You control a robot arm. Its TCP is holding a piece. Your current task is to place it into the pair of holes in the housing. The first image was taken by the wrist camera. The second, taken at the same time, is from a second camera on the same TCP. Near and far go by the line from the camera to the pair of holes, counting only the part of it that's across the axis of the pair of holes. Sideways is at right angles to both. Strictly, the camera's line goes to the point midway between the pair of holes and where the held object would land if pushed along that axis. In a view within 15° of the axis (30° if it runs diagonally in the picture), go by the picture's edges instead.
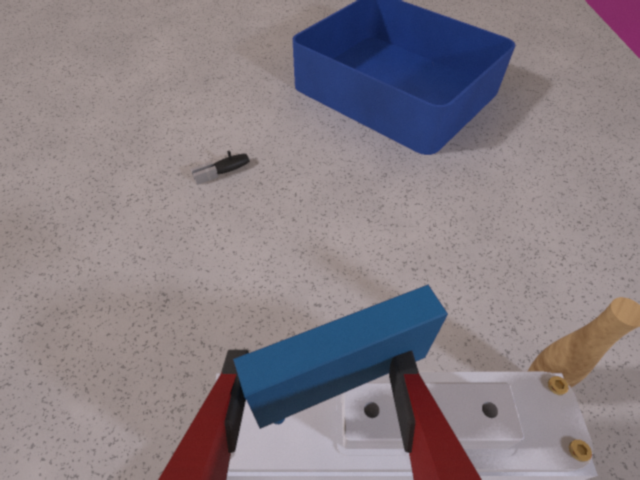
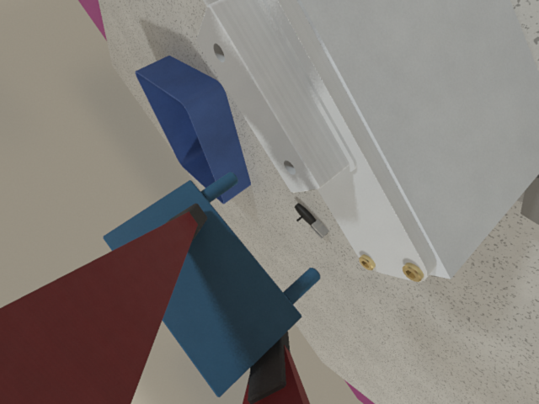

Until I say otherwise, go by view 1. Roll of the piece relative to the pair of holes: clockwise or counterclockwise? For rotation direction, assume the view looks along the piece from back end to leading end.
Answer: counterclockwise
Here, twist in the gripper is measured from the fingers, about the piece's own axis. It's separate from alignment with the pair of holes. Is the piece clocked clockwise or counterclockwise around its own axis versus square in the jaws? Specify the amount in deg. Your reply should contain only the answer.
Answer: counterclockwise, 23°
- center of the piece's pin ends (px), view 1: [338, 391]
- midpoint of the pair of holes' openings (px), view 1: [430, 409]
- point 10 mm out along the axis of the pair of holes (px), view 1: [437, 400]
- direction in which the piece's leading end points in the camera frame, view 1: [0.00, 0.61, 0.80]
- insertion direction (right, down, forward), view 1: [0.00, 0.61, 0.80]
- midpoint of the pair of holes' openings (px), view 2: [255, 112]
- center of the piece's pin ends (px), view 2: [274, 222]
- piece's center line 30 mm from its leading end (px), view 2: [192, 287]
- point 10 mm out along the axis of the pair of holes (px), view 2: [229, 129]
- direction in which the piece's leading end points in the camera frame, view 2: [0.75, -0.57, 0.34]
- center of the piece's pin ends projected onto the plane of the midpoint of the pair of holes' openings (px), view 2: [305, 198]
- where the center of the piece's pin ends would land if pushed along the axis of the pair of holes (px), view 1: [337, 404]
